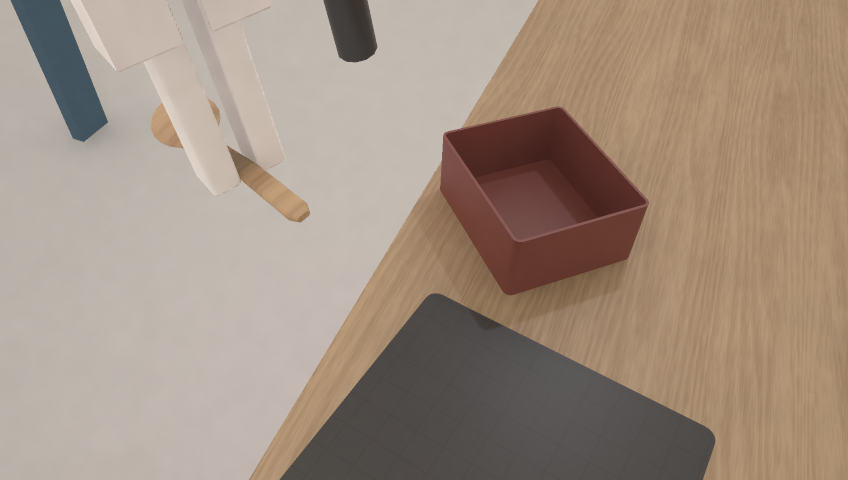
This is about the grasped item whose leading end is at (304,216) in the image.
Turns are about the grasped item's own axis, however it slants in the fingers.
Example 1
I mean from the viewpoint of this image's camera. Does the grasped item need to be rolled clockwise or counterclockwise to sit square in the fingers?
Clockwise
